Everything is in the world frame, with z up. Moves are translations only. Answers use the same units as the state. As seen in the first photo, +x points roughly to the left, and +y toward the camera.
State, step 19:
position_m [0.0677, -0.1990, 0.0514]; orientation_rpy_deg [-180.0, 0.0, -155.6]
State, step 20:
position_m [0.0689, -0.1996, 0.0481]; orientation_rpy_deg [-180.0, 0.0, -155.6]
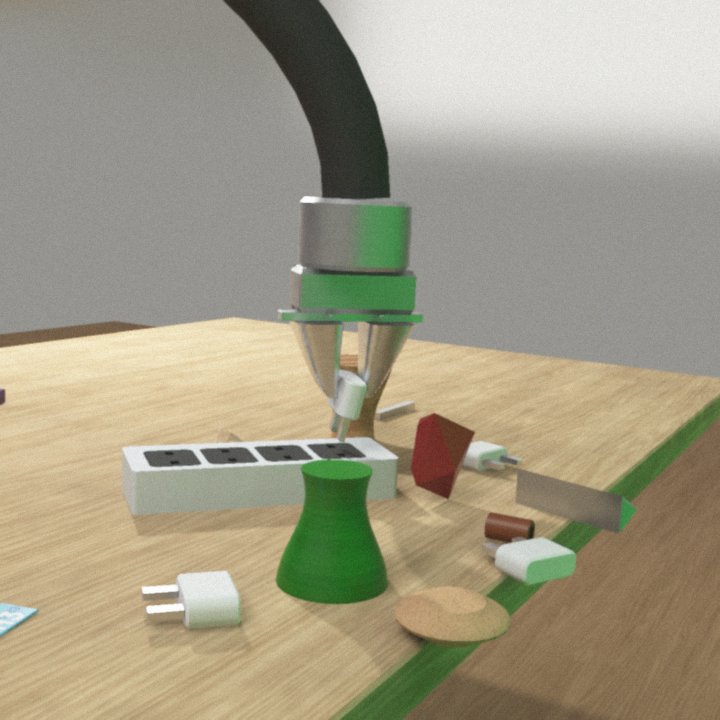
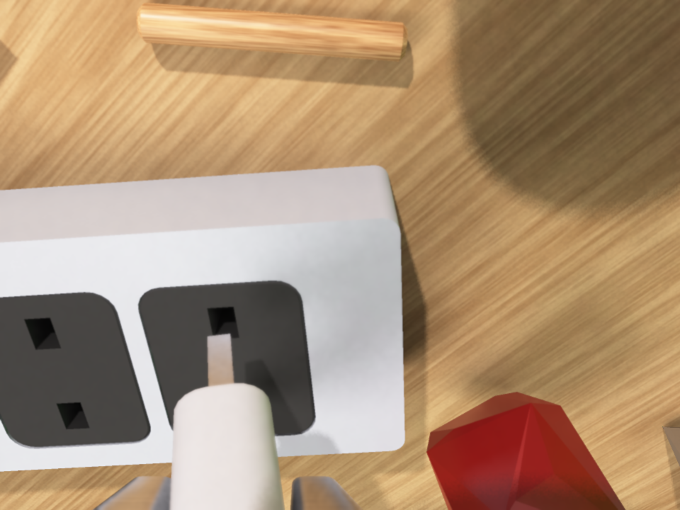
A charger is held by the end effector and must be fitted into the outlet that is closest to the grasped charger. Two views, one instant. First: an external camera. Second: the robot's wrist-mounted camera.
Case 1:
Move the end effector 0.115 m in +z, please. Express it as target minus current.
[0.0000, 0.0000, 0.1150]
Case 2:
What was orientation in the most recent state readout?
[-180.0, 0.0, -155.6]
